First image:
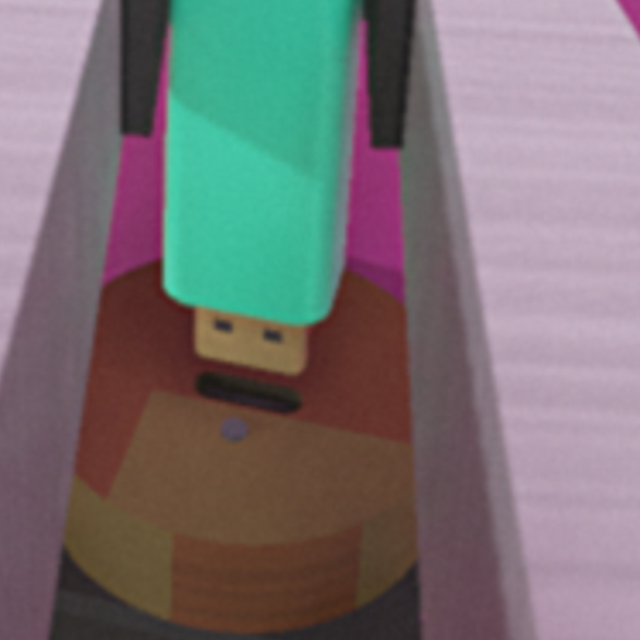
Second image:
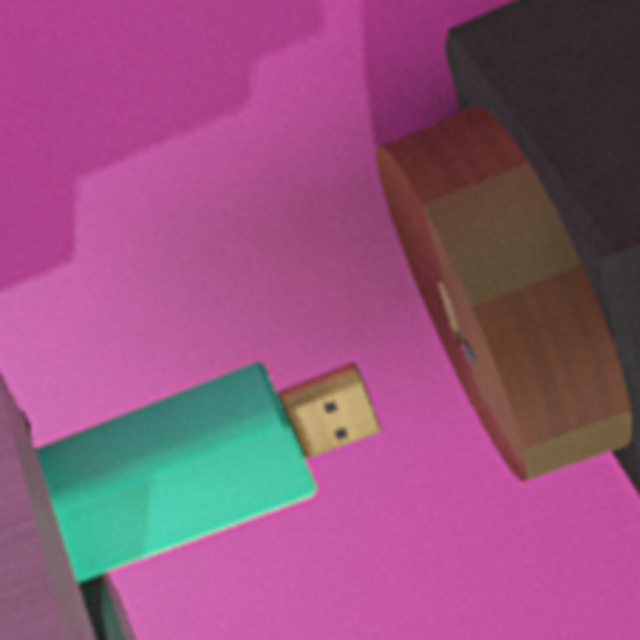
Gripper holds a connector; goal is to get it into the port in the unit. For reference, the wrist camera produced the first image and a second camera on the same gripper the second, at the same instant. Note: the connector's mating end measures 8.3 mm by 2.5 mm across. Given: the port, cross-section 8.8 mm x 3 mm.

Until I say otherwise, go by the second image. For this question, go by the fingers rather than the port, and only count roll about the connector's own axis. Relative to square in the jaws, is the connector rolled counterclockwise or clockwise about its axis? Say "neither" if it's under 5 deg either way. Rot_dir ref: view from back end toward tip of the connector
clockwise
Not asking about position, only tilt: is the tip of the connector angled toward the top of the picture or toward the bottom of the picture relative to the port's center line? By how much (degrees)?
up, 0.1 deg
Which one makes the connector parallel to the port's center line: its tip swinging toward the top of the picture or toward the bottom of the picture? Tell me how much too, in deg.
down, 0.1 deg
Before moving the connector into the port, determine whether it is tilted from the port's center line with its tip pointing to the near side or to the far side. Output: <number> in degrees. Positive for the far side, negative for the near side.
-0.1
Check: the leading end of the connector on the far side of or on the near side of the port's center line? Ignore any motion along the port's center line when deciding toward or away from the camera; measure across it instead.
near side
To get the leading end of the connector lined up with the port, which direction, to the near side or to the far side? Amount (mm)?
far side, 5.3 mm
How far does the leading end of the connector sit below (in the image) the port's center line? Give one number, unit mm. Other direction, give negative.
3.7
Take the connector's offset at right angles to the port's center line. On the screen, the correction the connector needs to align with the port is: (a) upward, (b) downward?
(a) upward
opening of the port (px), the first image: (247,392)
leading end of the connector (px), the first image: (250,355)
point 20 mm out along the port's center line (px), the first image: (259,180)
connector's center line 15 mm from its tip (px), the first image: (258,184)
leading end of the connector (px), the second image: (368,396)
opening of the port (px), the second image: (452,318)
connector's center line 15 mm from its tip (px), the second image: (204,458)
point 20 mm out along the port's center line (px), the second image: (238,401)
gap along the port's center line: 9.5 mm
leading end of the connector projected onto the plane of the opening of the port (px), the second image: (476,355)
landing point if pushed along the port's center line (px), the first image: (245,454)
